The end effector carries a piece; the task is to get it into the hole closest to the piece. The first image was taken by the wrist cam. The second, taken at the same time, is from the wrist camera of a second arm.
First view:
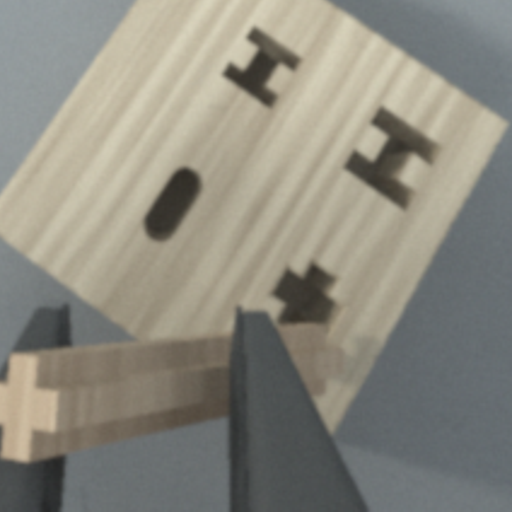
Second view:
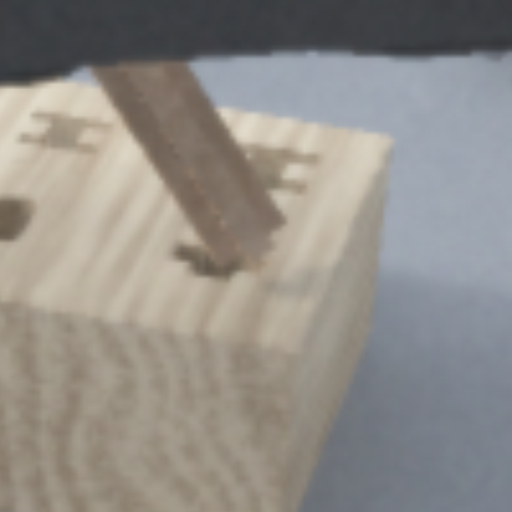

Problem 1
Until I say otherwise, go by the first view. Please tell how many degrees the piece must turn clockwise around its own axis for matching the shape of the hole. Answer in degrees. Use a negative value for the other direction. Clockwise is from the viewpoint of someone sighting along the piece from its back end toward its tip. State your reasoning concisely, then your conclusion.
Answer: Across its tip, its midline runs from (315, 324) to (315, 392)
Matched to the hole, that would run from (330, 330) to (300, 385)
So it's rolled about 33° anticlockwise
Answer: 33
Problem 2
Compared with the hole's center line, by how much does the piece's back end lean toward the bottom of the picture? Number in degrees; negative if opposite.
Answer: -4
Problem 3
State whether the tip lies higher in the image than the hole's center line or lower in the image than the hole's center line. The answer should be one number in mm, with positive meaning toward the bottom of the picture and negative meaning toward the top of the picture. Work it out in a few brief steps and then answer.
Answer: Tip at (315, 358), hole at (307, 301)
Gap along the axis ≈ 4.7 mm
Pushed straight in, it lands at (310, 352)
Its miss has a component of 50.8 px toward the bottom of the picture
Scale that way ≈ 8.38 px/mm
Offset = 50.8 / 8.38 = 6.1 mm
Answer: 6.1
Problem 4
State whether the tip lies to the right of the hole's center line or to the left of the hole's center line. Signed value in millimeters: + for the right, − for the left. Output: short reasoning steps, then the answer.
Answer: Tip at (315, 358), hole at (307, 301)
Gap along the axis ≈ 4.7 mm
Pushed straight in, it lands at (310, 352)
Its miss has a component of 1.8 px to the right
Scale that way ≈ 7.62 px/mm
Offset = 1.8 / 7.62 = 0.2 mm
Answer: 0.2
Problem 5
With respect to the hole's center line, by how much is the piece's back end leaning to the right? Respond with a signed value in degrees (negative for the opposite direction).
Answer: -33
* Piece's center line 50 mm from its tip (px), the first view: (71, 398)
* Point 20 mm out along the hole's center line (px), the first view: (330, 322)
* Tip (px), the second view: (249, 239)
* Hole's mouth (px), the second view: (219, 255)
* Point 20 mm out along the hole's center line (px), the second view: (236, 67)
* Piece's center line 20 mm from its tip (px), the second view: (148, 82)
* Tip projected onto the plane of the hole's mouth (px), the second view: (244, 283)
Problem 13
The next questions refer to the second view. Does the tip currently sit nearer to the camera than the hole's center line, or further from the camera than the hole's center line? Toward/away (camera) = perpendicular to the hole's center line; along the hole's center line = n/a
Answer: Nearer
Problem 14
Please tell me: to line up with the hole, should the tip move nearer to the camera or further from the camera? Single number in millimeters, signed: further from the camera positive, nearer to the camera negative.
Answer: 5.4
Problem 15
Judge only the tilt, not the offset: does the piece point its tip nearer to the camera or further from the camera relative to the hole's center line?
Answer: Further
